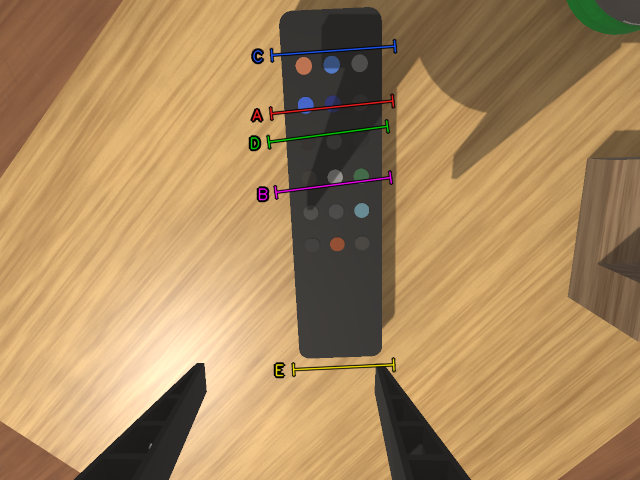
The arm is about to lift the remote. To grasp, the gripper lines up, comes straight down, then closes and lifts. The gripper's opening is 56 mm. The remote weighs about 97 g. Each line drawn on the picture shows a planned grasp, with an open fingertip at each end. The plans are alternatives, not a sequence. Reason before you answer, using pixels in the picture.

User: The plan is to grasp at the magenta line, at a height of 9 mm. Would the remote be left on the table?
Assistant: Open fingertips: (275, 192) and (390, 177)
Way in: clear.
The fingers overlap it by 8 mm from their tips.
Width at the pads: 43 mm
Once gripped, the pads press on it about 5° from head-on.
Weight: about 97 g
Center of mass: (335, 200), 9 mm horizontally from the middle of where it's gripped
The pads can hold that.
Answer: No.

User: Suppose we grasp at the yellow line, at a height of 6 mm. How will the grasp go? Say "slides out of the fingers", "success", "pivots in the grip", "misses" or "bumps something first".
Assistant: Open fingertips: (293, 369) and (393, 364)
Way in: clear.
Between the pads: nothing. They close 7 mm to the side of it.
Answer: misses
